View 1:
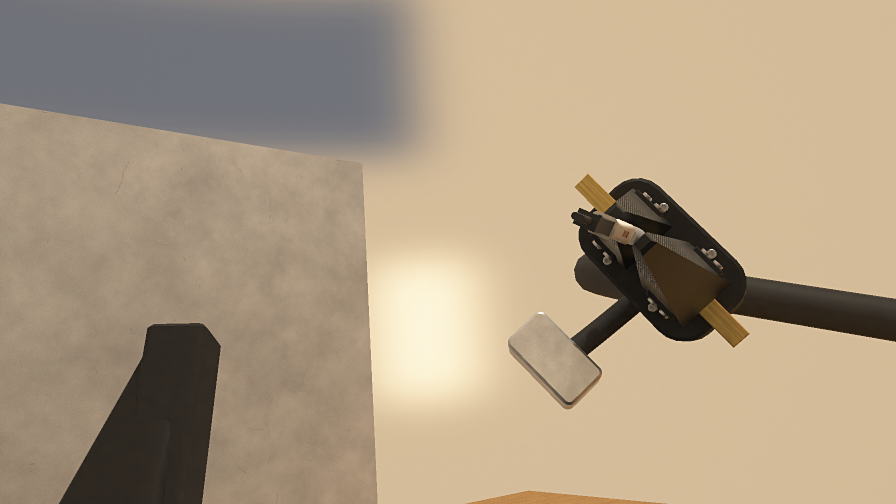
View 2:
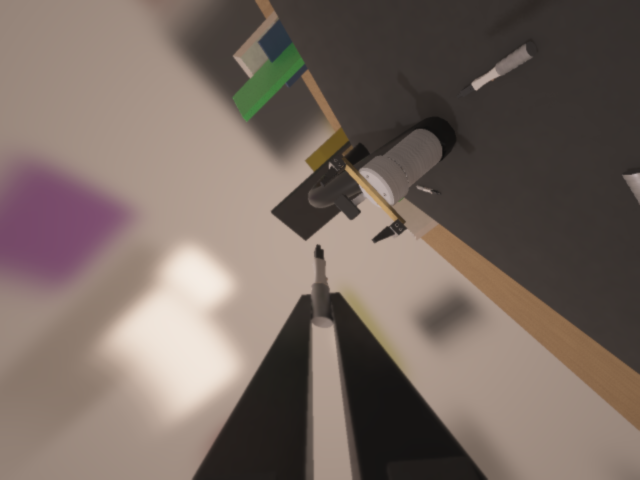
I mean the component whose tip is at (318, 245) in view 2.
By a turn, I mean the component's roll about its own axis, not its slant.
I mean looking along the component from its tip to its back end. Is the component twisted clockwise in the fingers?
No

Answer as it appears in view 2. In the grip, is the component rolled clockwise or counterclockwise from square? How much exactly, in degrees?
Clockwise, 21 deg

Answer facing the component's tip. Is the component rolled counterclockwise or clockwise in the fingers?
Counterclockwise

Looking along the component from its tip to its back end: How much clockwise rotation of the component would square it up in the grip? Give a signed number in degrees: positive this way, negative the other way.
21
